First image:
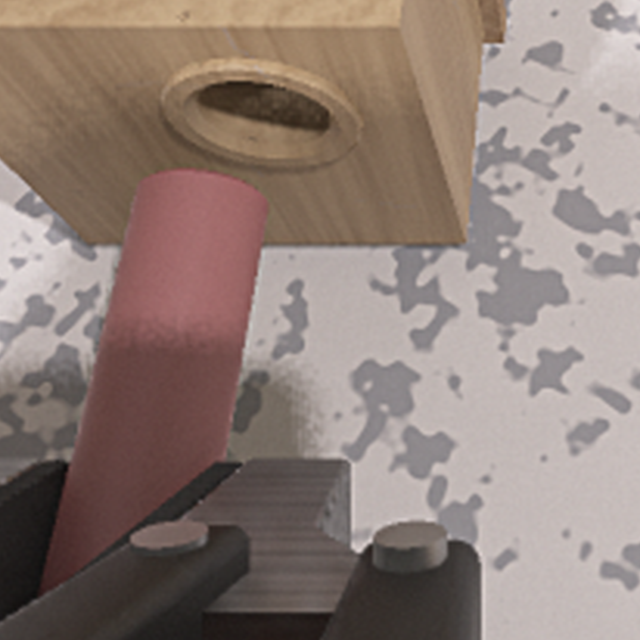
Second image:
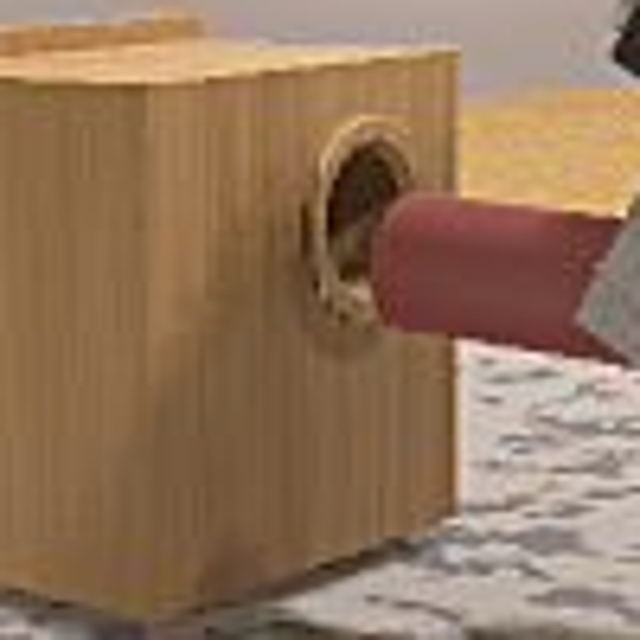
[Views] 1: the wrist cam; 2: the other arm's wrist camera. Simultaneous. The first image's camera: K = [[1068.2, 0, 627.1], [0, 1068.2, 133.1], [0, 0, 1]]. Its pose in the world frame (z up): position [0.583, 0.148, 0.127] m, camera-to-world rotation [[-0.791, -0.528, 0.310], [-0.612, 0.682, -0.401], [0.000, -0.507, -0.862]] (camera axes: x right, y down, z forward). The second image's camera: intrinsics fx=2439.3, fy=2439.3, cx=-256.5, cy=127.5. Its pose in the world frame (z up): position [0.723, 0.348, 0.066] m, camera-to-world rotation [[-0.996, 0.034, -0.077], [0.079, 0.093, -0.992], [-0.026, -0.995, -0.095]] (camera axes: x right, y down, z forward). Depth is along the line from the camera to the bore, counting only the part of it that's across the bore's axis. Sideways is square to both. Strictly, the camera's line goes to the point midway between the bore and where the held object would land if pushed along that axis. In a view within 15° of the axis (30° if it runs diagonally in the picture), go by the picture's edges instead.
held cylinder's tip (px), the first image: (204, 193)
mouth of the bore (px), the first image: (262, 122)
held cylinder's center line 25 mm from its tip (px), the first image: (152, 447)
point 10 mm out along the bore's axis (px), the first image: (244, 210)
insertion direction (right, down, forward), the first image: [0.00, -0.86, 0.51]
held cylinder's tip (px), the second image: (403, 260)
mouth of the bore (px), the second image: (372, 219)
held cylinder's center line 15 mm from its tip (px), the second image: (555, 282)
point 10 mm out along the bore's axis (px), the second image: (467, 228)
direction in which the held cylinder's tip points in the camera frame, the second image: [-0.68, -0.08, 0.73]
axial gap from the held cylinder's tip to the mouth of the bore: 7 mm
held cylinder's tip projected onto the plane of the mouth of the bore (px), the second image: (339, 253)
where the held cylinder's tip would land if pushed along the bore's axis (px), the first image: (218, 135)
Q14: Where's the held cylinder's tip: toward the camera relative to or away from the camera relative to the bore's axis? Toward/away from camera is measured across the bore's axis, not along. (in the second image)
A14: toward
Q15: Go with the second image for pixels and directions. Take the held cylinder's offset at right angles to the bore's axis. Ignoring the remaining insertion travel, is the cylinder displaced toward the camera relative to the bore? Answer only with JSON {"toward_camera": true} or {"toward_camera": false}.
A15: {"toward_camera": true}
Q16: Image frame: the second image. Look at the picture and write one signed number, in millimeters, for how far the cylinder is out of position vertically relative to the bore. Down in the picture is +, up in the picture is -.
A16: +3 mm
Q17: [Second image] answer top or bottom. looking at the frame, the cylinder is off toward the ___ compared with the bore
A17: bottom
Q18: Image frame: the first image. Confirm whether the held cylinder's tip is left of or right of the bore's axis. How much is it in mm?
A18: left, 4 mm
